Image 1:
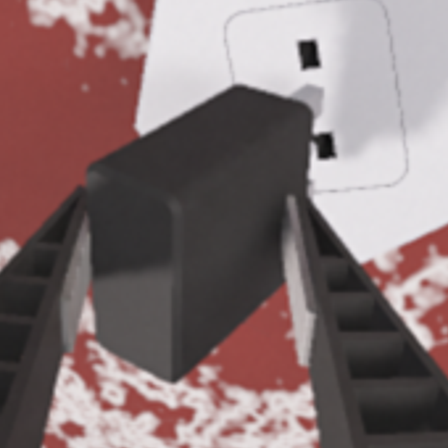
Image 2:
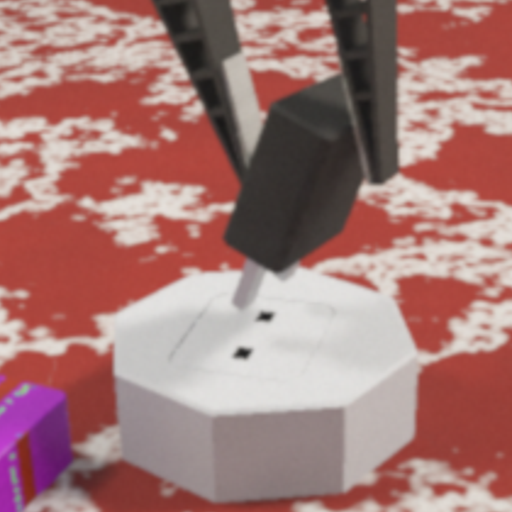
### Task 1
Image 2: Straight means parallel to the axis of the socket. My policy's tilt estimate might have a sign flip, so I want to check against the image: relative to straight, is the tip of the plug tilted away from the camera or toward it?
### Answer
The tip is tilted away from the camera.
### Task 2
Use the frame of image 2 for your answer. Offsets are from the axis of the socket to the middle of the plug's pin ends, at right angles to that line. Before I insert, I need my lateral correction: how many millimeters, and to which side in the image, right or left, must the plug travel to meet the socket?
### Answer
2 mm, left
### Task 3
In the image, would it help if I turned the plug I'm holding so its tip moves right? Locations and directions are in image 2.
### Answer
Yes
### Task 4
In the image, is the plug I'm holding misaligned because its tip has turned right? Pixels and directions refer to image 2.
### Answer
No
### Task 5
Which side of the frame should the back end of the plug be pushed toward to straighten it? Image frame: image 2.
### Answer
Left
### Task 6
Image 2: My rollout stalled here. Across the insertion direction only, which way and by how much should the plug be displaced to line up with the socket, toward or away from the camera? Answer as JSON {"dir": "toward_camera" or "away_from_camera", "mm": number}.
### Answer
{"dir": "toward_camera", "mm": 5}
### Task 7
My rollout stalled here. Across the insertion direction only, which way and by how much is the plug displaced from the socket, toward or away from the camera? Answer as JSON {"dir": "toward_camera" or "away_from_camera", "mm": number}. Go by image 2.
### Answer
{"dir": "away_from_camera", "mm": 5}
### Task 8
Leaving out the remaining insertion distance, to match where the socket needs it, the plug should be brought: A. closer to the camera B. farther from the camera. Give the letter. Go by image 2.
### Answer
A
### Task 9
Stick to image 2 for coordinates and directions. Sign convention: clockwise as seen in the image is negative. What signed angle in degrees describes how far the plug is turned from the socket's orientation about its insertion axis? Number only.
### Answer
-15
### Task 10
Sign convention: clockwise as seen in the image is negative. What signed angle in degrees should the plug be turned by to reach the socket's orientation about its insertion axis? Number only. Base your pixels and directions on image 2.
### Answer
15
